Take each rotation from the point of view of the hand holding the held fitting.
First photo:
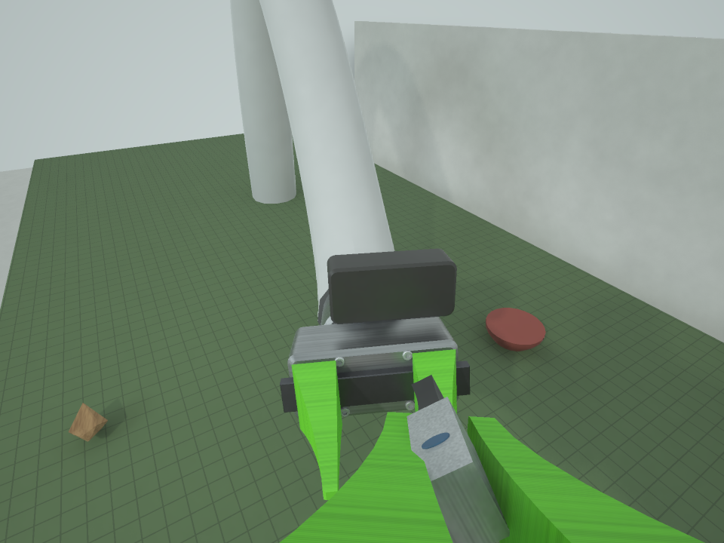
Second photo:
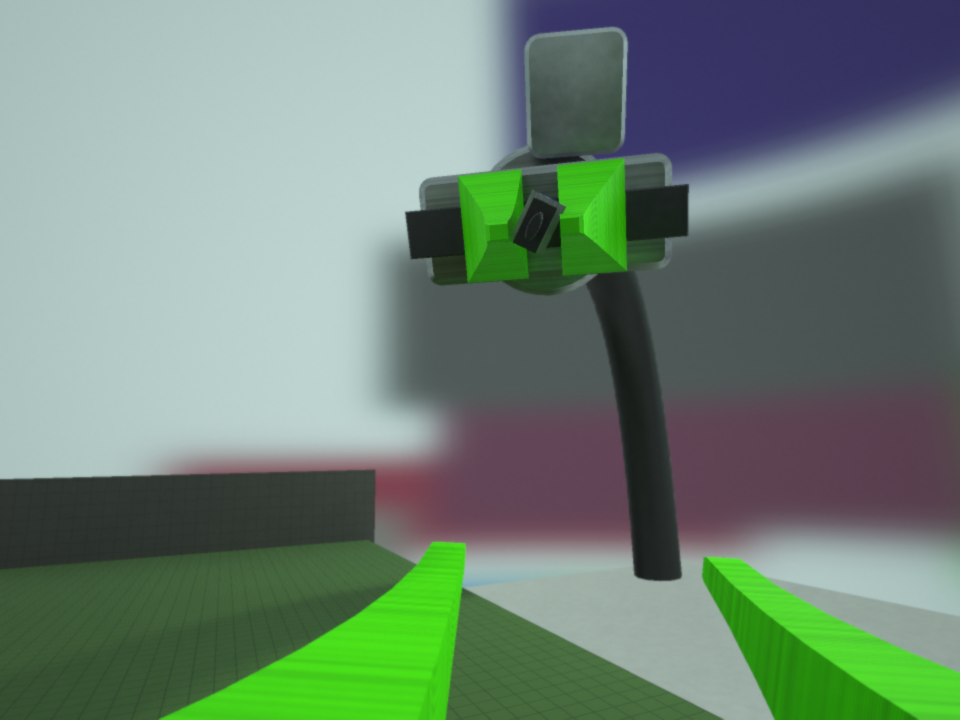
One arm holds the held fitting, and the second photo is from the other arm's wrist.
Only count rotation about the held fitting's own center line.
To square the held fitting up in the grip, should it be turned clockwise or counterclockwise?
clockwise
